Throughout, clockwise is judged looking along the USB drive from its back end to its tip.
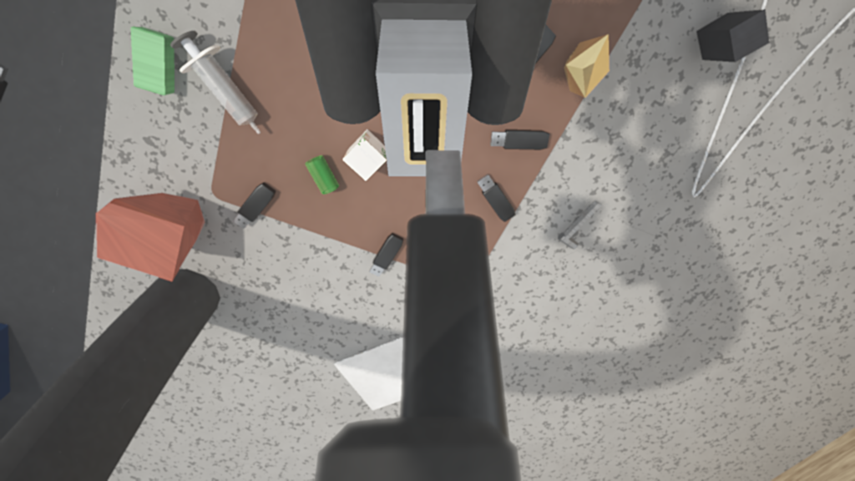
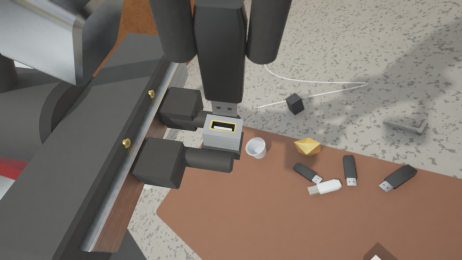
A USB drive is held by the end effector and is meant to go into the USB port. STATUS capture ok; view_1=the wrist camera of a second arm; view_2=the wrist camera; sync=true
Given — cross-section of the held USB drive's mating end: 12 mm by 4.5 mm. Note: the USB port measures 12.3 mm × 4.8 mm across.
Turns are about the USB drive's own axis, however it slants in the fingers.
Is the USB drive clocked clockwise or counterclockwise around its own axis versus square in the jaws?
clockwise
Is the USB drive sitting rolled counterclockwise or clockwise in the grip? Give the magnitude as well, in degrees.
clockwise, 10°
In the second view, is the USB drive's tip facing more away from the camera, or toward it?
away
